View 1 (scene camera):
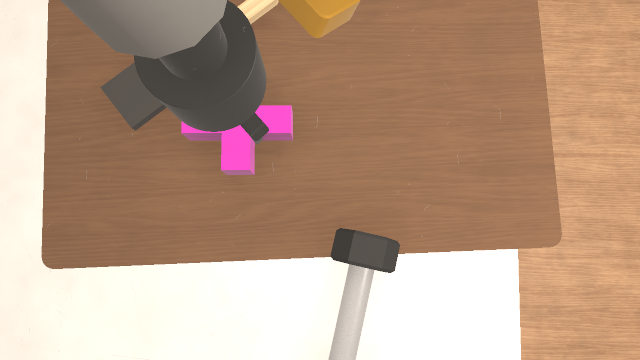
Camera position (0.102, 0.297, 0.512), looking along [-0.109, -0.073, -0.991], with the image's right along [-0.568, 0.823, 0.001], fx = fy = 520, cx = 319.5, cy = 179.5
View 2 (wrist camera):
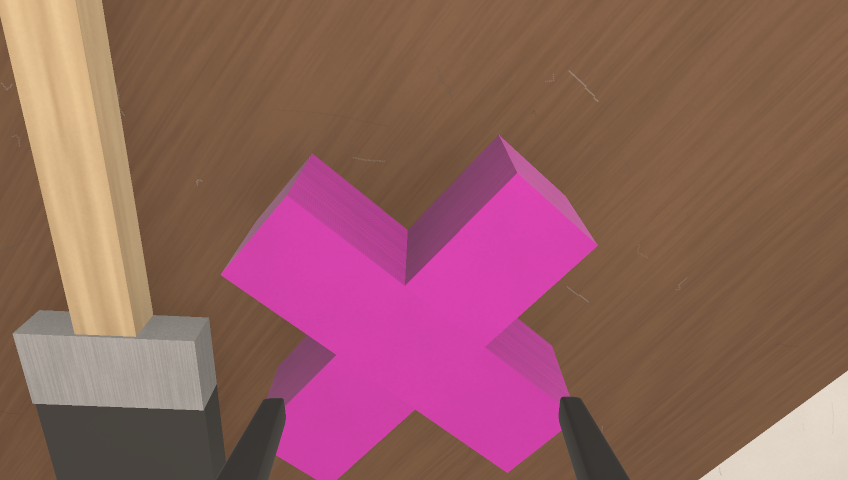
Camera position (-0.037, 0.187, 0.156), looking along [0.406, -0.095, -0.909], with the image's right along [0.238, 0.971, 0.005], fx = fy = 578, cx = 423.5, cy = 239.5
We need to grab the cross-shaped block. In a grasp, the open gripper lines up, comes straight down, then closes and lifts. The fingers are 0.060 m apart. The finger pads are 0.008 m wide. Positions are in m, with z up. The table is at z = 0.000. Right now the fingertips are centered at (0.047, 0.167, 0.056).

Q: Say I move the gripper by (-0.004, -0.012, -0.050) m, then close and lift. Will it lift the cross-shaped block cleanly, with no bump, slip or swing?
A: No.

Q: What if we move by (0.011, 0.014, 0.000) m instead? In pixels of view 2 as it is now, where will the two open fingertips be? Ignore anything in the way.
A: (361, 432) and (629, 431)
